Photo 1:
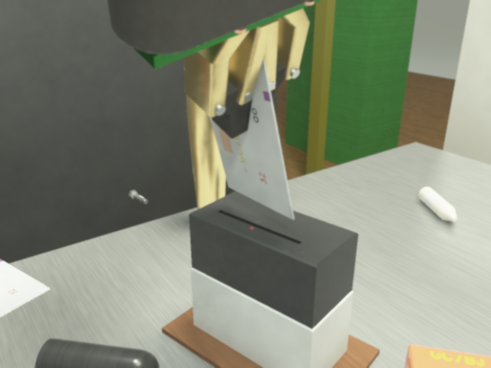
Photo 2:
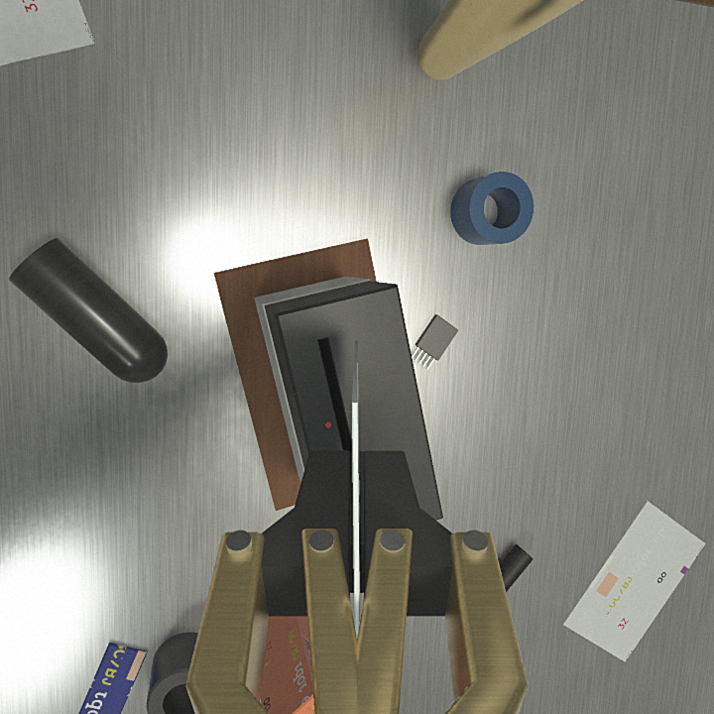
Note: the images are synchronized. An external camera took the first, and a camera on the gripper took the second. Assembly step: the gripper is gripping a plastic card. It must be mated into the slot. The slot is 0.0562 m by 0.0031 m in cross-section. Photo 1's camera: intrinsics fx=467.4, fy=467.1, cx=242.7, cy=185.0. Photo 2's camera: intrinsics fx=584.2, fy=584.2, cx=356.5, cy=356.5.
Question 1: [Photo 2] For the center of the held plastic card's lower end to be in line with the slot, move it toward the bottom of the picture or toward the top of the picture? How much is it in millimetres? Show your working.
Tip at [357, 426], slot at [341, 420]
Gap along the axis ≈ 12.9 mm
Pushed straight in, it lands at [347, 416]
Its miss has a component of 4.0 px toward the top of the picture
Scale that way ≈ 2.92 px/mm
Offset = 4.0 / 2.92 = 1.4 mm
Final answer: 1.4 mm down

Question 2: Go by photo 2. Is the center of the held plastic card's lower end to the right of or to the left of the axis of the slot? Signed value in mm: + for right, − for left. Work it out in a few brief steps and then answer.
Tip at [357, 426], slot at [341, 420]
Gap along the axis ≈ 12.9 mm
Pushed straight in, it lands at [347, 416]
Its miss has a component of 6.2 px right
Scale that way ≈ 2.95 px/mm
Offset = 6.2 / 2.95 = 2.1 mm
Final answer: 2.1

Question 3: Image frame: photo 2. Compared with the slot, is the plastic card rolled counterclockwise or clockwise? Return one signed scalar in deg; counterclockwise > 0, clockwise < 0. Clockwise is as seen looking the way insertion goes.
-12

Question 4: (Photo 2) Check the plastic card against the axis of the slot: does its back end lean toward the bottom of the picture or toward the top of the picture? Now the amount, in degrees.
1° up

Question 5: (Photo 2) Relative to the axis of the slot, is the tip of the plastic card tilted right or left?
Right

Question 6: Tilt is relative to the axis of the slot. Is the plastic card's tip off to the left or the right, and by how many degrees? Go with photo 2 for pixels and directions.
The right, 14°
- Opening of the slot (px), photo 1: [257, 225]
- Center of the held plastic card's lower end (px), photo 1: [258, 202]
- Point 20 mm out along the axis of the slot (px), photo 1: [257, 191]
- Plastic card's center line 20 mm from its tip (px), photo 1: [251, 170]
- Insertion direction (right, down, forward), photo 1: [0.00, 0.91, 0.40]
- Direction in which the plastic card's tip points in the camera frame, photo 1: [0.20, 0.83, 0.51]
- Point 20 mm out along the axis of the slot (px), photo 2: [356, 438]
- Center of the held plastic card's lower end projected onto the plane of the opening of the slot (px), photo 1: [258, 223]

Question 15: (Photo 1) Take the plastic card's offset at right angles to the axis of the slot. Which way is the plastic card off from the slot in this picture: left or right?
right
